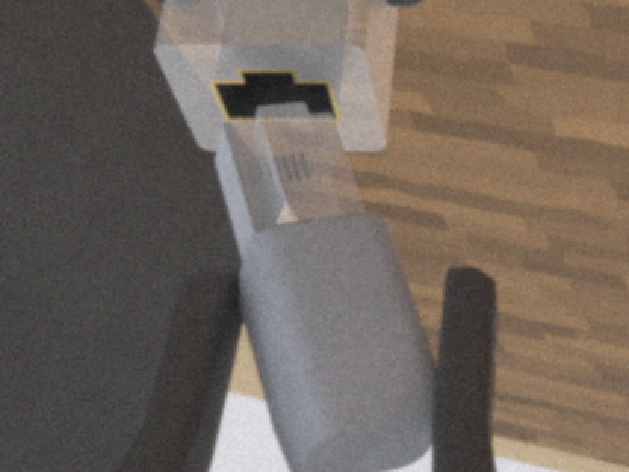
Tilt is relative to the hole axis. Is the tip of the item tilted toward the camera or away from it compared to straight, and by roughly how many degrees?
Away from the camera, 6°
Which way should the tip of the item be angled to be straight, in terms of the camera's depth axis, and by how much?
Toward the camera, 6°
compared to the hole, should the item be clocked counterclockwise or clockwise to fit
counterclockwise
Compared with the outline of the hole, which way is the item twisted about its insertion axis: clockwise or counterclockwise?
It's twisted clockwise.
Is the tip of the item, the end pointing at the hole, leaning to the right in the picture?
No
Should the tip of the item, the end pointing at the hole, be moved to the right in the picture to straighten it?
Yes
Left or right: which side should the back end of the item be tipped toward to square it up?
Left
